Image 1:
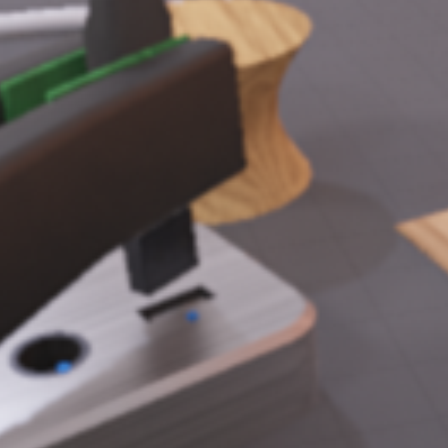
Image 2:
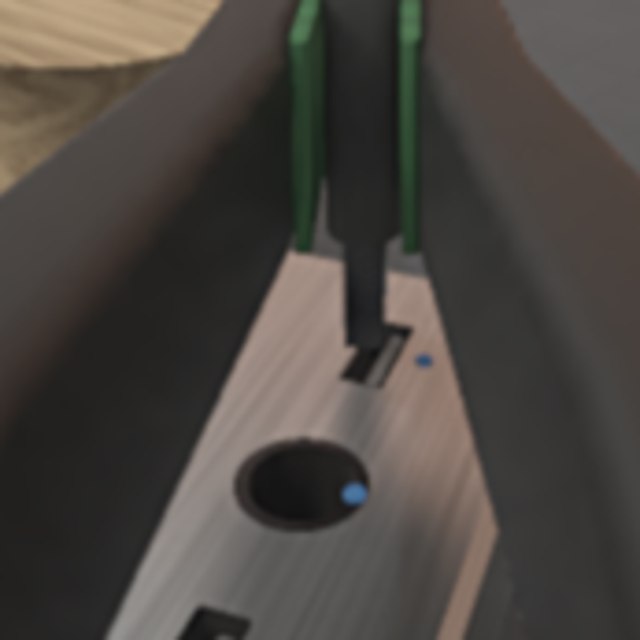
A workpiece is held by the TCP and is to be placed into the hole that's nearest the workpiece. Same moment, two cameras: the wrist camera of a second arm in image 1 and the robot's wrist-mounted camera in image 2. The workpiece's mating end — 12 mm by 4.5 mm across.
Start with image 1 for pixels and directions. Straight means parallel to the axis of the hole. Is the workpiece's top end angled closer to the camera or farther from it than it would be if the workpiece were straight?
It's angled farther from the camera.

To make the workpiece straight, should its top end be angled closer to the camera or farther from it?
It should be angled closer to the camera.

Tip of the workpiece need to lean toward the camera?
No

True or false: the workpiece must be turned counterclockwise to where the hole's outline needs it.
False

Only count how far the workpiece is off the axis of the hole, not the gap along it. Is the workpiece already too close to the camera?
No

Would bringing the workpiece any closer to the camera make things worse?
No

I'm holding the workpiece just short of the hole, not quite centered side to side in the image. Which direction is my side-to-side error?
Leftward.

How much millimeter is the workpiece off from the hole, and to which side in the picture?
1.1 mm to the left
